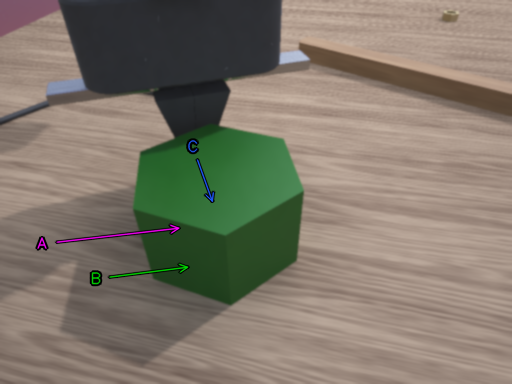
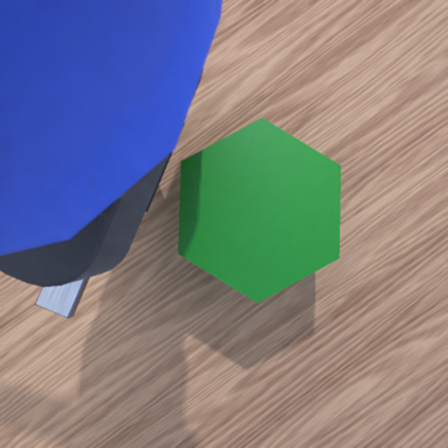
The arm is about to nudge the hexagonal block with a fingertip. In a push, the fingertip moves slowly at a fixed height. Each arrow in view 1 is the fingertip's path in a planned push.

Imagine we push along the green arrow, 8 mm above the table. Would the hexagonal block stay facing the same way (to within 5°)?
No.
